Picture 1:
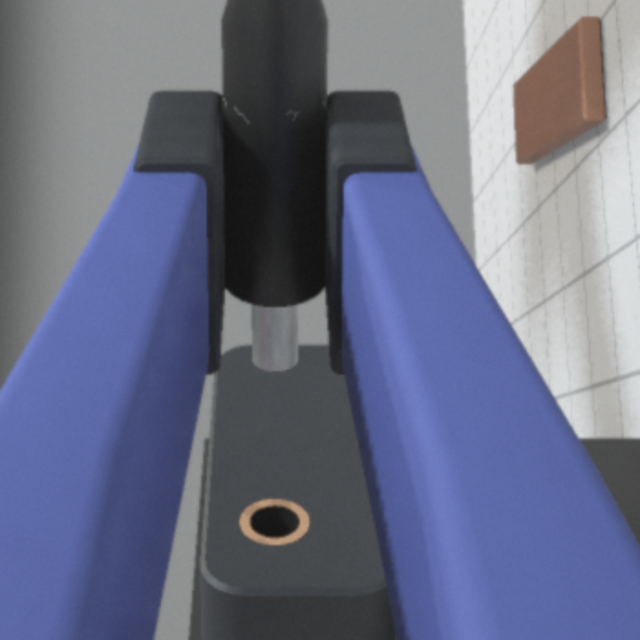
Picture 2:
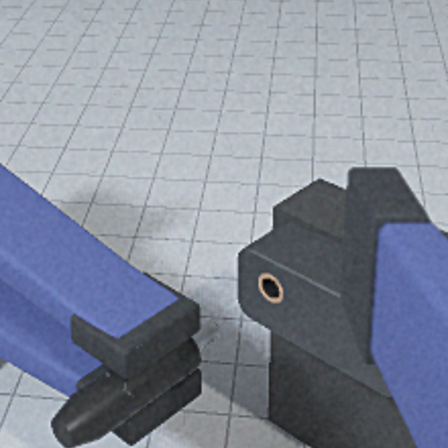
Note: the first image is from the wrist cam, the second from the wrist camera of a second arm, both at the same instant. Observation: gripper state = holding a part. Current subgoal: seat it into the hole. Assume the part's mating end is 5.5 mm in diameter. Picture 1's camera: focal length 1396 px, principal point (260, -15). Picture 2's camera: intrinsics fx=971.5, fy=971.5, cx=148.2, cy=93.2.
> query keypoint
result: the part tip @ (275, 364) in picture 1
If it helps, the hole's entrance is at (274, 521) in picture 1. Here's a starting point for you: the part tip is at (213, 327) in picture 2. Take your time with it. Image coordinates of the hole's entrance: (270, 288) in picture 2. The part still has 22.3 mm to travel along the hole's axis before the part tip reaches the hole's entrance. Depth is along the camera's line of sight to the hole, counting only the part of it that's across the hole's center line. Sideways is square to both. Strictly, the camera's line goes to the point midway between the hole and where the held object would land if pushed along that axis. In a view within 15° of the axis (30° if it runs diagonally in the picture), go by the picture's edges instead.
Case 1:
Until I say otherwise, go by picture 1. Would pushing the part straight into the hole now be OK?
Yes. It's lined up and straight, so guide it straight in.
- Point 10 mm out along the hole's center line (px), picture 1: (274, 452)
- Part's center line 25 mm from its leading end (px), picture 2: (143, 376)
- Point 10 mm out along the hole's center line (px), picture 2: (246, 305)
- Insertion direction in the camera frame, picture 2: [0.72, -0.32, 0.62]
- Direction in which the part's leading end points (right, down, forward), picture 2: [0.72, -0.32, 0.62]
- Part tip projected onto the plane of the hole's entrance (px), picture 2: (269, 287)
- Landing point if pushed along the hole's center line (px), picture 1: (275, 523)
